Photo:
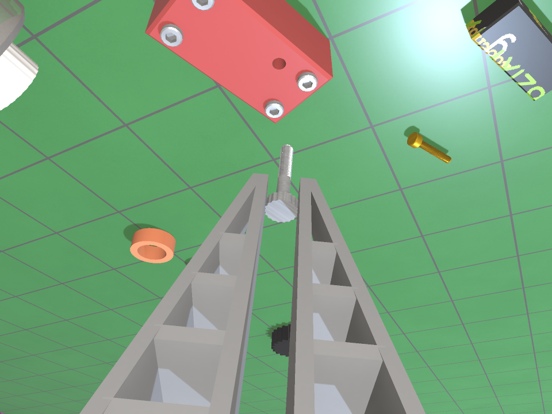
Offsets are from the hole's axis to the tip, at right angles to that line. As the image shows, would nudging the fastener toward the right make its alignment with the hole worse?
Yes
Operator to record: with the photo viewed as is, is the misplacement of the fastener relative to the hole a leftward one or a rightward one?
Rightward
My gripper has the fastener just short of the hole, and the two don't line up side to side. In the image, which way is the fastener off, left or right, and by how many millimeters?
Right, 2 mm
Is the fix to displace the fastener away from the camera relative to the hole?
Yes
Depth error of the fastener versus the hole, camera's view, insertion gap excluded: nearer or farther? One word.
nearer
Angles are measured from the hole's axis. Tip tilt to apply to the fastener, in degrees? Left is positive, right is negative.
+4°
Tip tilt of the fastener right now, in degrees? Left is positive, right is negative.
-4°
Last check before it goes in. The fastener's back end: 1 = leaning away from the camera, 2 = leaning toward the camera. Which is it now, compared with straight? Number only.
2
